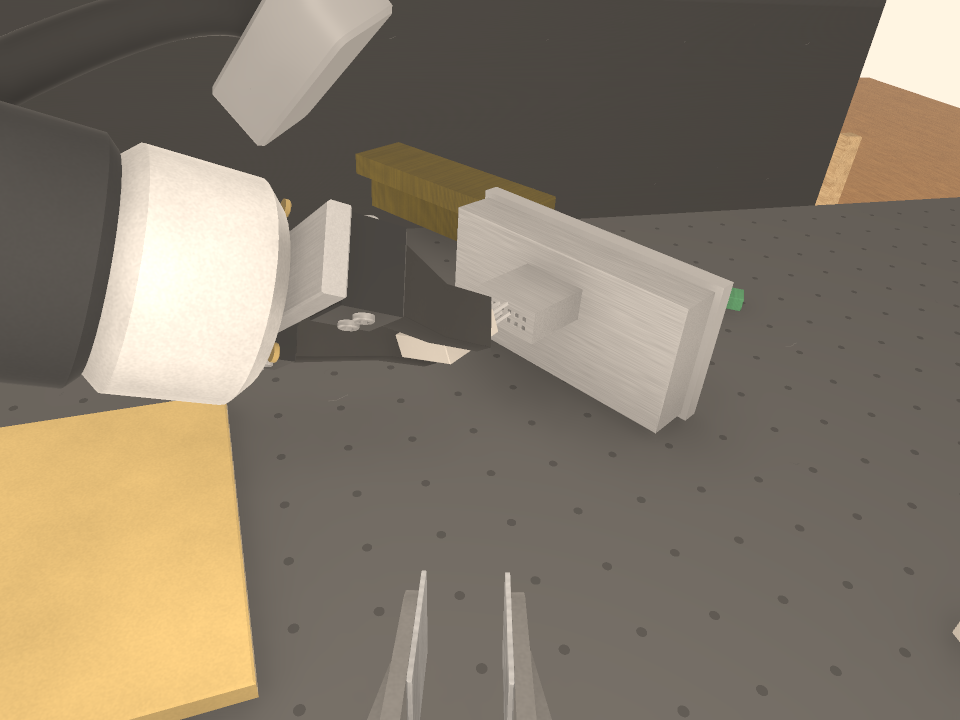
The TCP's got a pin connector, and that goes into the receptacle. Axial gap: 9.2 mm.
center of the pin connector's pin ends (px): (488, 306)
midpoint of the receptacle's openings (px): (504, 314)
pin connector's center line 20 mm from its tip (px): (449, 331)
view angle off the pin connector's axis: 48°
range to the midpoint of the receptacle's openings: 24.9 cm
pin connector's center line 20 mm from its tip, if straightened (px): (445, 326)
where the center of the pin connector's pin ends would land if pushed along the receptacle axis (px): (506, 298)
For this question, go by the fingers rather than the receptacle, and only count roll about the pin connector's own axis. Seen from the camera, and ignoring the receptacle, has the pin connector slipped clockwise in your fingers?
Yes
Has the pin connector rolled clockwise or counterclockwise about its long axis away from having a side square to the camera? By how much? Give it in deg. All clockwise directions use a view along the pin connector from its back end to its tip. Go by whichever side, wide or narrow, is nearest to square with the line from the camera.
27° clockwise
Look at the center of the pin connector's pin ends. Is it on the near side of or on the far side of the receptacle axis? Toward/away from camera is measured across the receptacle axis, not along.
near side
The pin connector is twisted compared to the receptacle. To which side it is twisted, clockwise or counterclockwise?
Counterclockwise
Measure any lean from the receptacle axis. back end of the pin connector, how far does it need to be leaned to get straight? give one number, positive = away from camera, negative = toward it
+2°
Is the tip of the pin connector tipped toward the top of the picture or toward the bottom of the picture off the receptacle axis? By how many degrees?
6° up
